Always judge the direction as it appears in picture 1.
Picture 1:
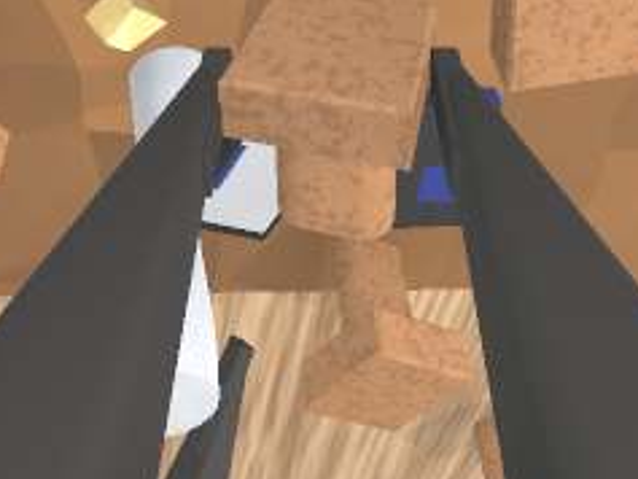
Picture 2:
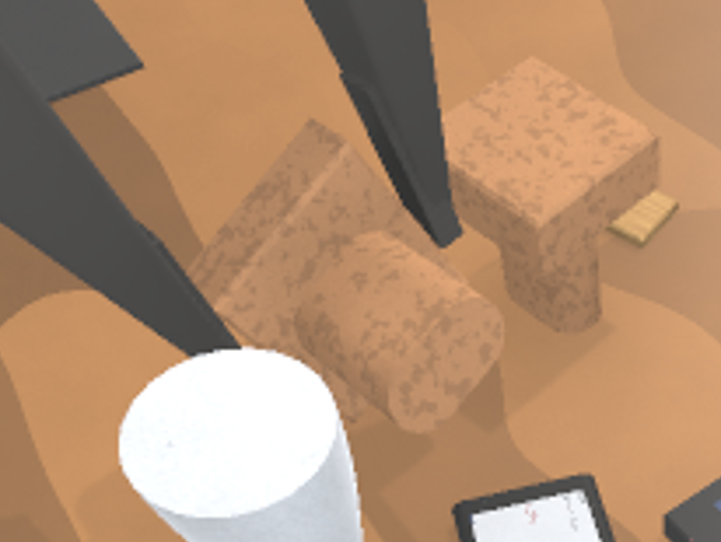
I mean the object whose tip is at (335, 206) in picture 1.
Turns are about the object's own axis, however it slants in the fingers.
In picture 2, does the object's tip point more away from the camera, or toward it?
Toward
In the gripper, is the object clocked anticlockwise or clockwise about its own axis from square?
Clockwise
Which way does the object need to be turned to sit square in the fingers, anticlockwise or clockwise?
Anticlockwise
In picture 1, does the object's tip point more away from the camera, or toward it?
Away
